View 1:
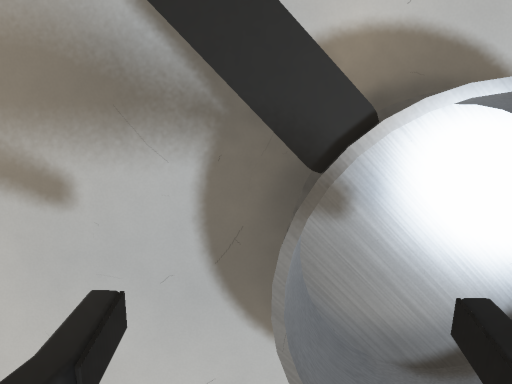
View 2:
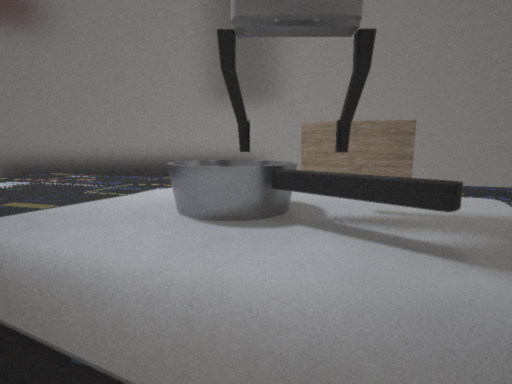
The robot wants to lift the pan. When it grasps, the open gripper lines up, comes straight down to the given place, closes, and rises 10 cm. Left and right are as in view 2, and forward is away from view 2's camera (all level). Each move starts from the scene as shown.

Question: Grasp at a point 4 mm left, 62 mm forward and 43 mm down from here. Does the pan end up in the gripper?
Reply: No.

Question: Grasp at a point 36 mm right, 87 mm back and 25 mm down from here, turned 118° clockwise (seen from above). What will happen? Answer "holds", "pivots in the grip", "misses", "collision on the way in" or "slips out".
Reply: pivots in the grip

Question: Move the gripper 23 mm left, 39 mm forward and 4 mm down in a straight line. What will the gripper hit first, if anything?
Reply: Nothing

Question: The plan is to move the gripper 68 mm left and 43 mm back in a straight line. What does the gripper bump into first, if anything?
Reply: Nothing

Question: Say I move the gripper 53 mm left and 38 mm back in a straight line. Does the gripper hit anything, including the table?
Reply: No.
